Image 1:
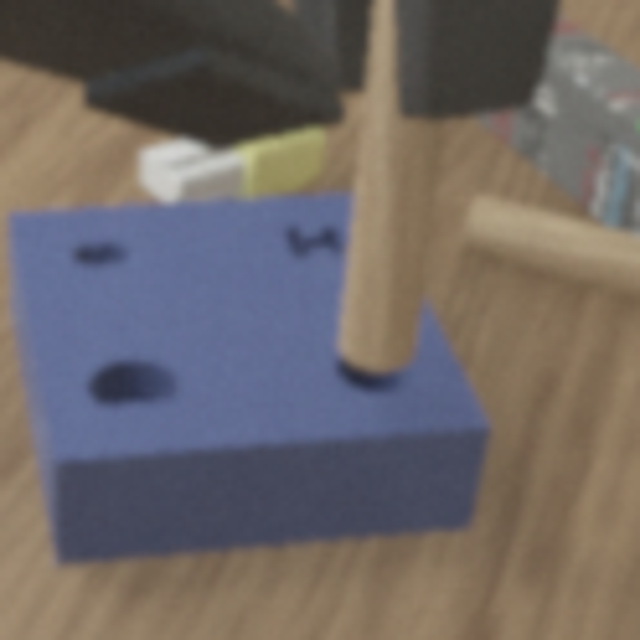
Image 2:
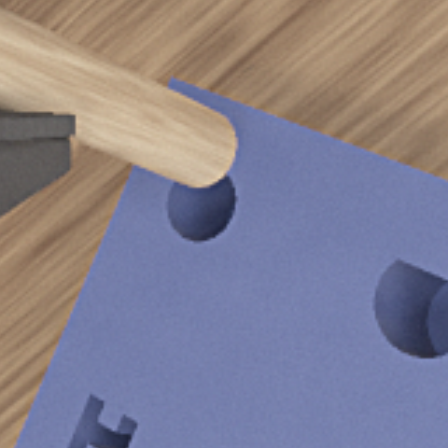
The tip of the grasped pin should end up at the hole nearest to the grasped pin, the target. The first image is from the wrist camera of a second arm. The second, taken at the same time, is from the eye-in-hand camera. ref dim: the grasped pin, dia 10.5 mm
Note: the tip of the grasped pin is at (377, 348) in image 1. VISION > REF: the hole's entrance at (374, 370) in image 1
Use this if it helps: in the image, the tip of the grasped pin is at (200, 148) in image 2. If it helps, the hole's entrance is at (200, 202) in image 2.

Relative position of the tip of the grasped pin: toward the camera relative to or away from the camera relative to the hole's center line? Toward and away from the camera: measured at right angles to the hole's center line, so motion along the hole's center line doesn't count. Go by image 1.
toward
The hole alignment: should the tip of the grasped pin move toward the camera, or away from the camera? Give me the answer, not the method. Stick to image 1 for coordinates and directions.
away
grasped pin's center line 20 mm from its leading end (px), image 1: (393, 222)
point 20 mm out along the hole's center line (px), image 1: (389, 251)
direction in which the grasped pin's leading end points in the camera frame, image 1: [-0.04, 0.70, 0.72]
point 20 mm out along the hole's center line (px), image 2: (119, 170)
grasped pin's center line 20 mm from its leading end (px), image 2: (116, 110)
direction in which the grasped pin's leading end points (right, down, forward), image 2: [0.64, 0.29, 0.71]
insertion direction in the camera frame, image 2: [0.64, 0.29, 0.71]
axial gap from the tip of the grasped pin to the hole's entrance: 8.7 mm
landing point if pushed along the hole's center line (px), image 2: (233, 163)
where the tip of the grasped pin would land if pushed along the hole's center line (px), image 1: (370, 399)
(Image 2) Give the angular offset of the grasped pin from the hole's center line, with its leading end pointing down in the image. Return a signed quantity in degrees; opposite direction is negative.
0
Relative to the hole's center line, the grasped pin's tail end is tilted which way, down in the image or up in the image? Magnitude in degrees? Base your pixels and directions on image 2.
0 degrees
